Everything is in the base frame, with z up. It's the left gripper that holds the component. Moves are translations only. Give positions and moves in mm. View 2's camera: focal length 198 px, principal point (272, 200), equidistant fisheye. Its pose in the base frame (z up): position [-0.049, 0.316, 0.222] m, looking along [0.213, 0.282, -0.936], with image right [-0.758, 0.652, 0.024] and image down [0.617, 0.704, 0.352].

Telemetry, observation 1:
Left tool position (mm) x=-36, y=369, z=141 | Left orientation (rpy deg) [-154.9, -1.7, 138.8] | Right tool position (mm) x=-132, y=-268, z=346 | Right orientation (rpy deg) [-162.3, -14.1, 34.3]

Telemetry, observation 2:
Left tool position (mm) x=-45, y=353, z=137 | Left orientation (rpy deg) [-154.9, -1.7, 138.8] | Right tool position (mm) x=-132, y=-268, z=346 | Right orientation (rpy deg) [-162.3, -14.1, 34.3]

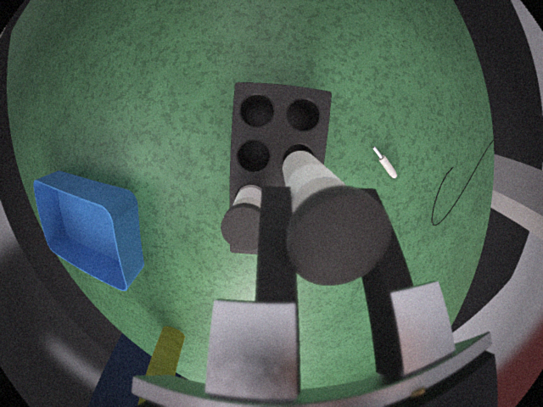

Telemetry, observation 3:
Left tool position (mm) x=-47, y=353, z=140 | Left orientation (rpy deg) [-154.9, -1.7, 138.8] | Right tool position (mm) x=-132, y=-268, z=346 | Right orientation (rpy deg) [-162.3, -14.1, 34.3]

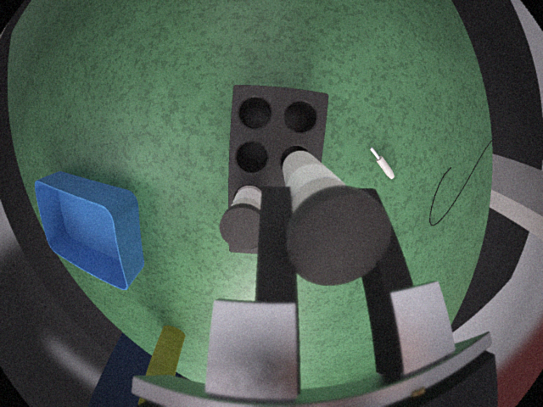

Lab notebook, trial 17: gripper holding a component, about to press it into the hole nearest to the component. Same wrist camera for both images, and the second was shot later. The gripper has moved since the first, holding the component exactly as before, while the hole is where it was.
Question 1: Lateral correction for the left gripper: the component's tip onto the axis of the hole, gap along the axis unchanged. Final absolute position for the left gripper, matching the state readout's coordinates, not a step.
x=-48, y=353, z=140

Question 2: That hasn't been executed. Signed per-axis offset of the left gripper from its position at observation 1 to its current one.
x=-11, y=-16, z=-1

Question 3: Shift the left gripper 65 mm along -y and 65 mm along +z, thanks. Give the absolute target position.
x=-47, y=288, z=205
